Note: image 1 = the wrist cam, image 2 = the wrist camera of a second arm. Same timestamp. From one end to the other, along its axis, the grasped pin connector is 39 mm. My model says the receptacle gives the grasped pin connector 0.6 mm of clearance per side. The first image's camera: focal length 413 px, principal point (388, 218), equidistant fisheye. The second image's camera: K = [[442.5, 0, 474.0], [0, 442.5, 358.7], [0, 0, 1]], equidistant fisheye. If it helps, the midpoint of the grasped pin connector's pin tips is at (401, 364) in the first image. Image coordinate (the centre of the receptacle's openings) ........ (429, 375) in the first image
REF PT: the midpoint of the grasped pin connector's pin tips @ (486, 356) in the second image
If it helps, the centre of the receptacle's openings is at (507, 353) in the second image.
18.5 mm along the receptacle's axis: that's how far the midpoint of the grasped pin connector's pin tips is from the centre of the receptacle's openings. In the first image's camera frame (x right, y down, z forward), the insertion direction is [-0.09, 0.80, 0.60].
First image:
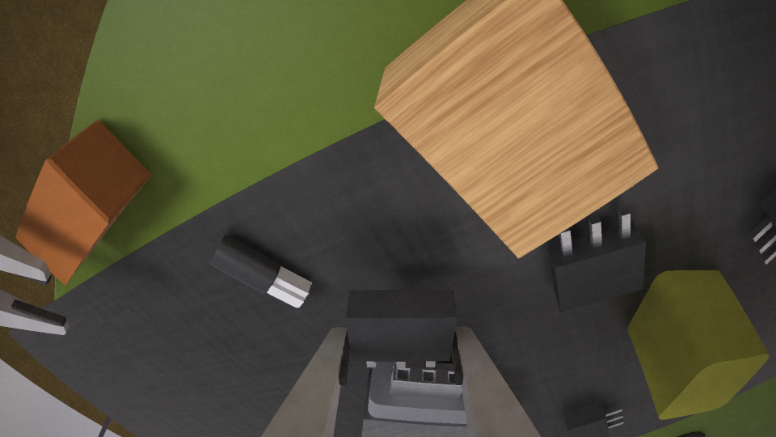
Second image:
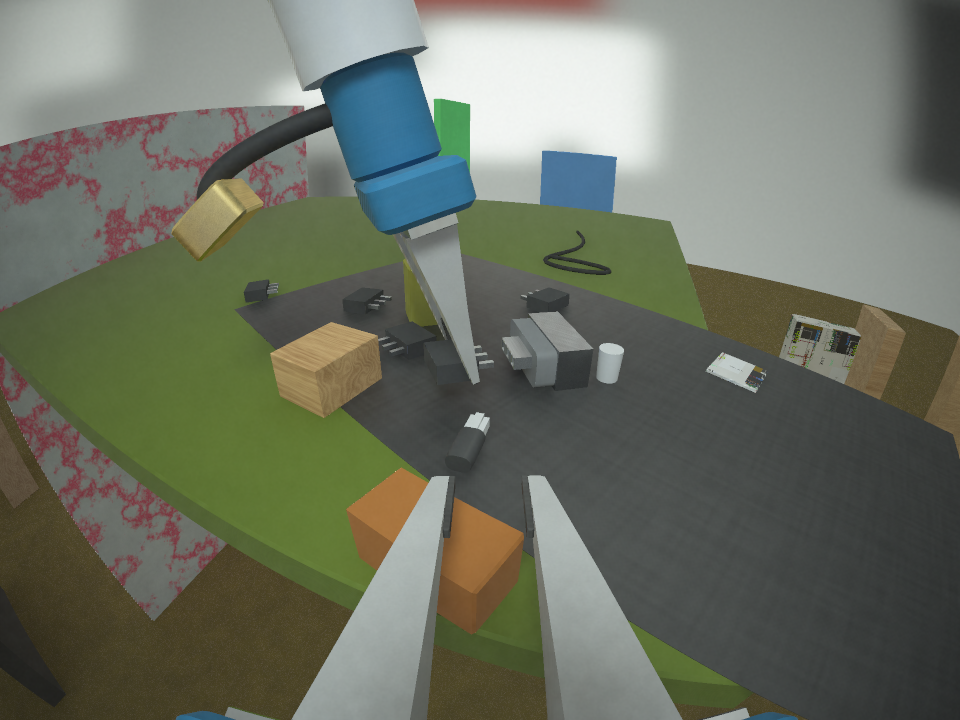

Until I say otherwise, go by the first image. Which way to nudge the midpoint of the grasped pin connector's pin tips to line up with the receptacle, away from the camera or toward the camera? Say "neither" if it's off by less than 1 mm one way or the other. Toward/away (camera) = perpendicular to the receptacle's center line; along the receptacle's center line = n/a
Away
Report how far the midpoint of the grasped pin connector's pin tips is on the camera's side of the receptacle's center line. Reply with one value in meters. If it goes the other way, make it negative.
0.0098
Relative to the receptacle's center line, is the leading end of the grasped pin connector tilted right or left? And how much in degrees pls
6° right
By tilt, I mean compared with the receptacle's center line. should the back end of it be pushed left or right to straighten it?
right
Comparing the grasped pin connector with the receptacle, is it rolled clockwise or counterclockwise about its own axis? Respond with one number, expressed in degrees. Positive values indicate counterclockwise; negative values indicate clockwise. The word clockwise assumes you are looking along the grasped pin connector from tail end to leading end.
3
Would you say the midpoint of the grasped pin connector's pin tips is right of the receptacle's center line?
No
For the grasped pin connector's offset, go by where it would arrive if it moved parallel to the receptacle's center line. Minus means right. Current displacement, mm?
13.0 mm
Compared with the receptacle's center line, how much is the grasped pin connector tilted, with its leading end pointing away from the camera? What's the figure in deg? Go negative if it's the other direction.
3
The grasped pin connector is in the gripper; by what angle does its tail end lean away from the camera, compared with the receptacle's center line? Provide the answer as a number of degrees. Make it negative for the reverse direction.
-3
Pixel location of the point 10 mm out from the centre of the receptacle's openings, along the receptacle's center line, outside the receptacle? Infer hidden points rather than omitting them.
(432, 364)
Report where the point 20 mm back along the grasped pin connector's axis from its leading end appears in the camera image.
(401, 335)
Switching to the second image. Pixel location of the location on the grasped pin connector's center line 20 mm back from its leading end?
(457, 359)
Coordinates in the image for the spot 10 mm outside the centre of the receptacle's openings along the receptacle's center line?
(493, 354)
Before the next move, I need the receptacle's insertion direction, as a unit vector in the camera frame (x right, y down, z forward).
[0.98, -0.09, 0.18]
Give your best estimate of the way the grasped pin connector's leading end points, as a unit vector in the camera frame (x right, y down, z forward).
[0.95, -0.12, 0.29]
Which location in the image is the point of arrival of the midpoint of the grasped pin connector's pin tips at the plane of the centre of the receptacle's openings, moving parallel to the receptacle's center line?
(513, 353)
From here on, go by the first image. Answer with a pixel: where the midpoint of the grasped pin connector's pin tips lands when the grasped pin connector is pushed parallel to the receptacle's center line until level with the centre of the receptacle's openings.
(396, 386)
